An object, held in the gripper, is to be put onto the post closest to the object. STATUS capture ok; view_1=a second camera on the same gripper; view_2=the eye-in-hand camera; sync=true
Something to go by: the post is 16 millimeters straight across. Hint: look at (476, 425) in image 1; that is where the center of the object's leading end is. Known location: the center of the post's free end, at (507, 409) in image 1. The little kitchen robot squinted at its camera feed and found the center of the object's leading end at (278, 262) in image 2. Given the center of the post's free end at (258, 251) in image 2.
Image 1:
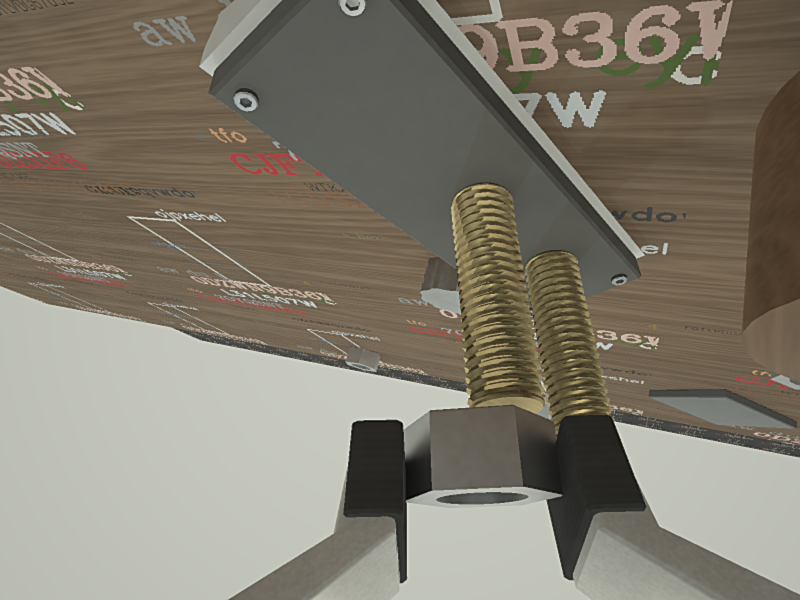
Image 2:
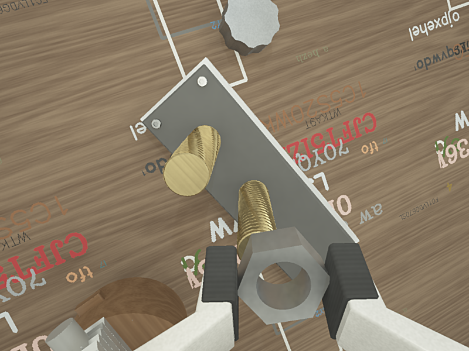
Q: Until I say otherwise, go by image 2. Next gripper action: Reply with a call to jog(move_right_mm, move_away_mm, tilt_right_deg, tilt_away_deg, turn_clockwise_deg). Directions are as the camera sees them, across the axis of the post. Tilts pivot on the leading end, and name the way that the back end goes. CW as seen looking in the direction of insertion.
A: jog(-6.5, -3.3, -1, 4, 0)
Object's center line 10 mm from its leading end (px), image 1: (480, 478)
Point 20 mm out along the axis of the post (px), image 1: (520, 514)
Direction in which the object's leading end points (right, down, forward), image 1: [-0.02, -0.88, 0.47]
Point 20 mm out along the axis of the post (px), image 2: (261, 287)
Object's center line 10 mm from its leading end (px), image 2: (282, 279)
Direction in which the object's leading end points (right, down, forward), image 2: [0.00, -0.25, 0.97]
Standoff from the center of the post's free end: 3.8 mm
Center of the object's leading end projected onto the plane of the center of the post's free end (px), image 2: (277, 256)
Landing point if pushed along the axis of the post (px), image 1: (474, 406)

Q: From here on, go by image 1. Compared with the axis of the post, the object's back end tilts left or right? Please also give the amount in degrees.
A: Left, 1.0°

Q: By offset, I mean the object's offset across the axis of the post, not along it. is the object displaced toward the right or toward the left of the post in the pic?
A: toward the left
